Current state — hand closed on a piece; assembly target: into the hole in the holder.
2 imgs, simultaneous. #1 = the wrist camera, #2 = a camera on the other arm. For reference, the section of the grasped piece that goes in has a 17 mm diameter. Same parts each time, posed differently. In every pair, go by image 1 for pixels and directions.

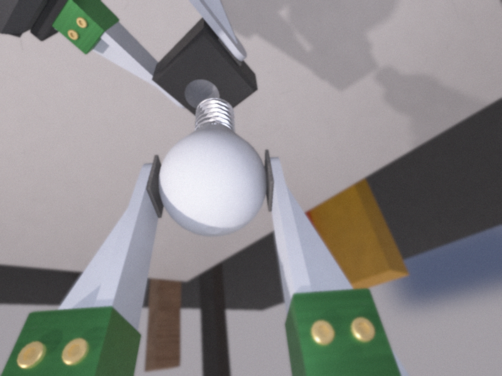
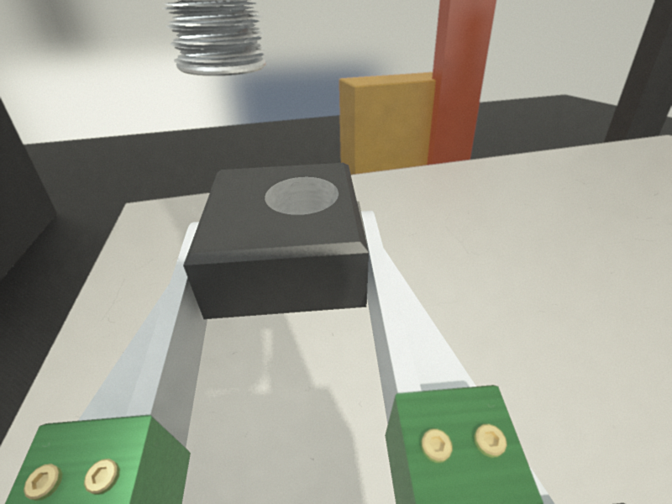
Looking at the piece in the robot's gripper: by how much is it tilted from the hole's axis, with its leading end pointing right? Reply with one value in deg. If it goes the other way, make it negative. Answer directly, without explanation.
-1
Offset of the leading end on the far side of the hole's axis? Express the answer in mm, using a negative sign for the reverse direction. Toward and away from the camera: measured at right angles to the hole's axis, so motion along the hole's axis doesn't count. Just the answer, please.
-10.8
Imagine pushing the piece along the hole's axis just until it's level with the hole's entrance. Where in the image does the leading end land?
(216, 77)

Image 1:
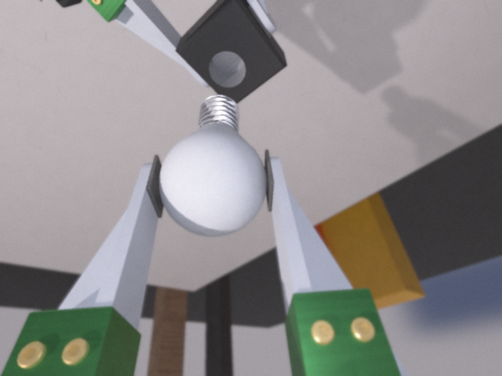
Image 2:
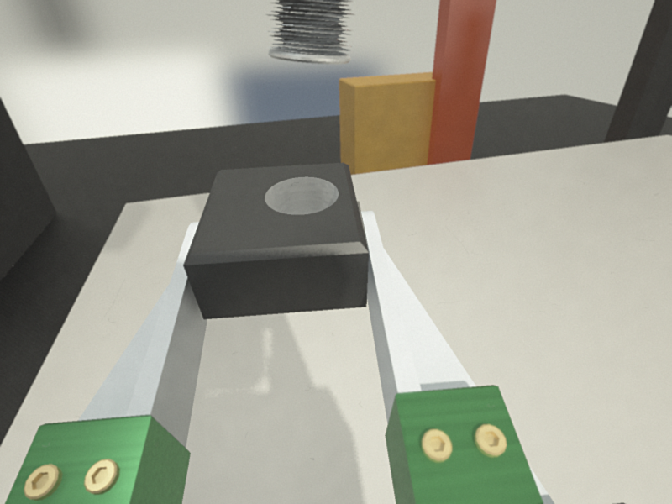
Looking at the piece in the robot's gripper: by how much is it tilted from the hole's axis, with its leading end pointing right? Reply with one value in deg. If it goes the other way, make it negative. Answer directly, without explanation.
-1
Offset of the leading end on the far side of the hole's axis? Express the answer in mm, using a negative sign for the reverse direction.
4.1
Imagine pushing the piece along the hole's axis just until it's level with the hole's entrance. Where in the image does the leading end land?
(223, 77)
